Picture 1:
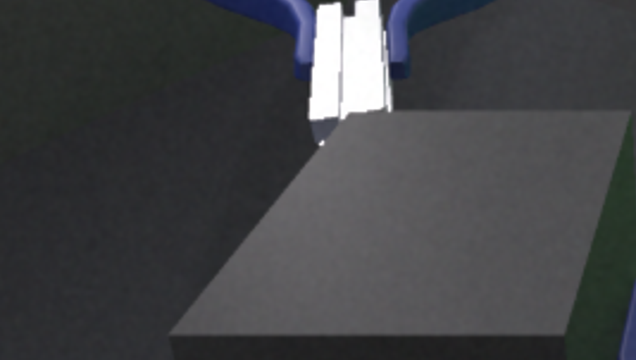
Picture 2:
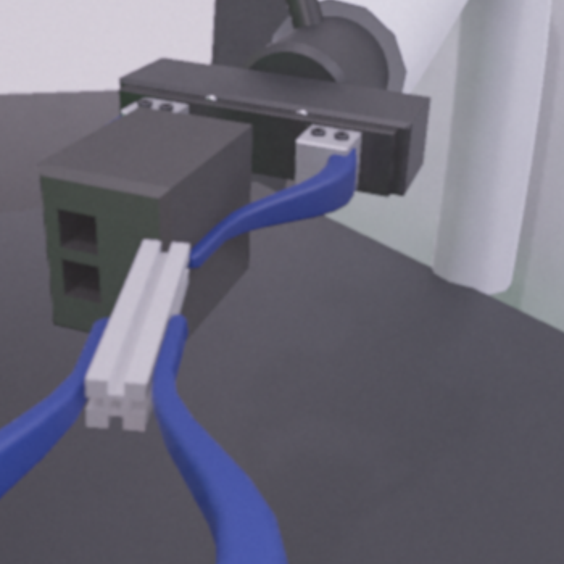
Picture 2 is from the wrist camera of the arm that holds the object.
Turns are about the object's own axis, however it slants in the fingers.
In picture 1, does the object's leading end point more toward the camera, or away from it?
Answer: Toward
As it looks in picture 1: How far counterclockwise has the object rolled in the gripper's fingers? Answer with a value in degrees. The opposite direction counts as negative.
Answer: 9
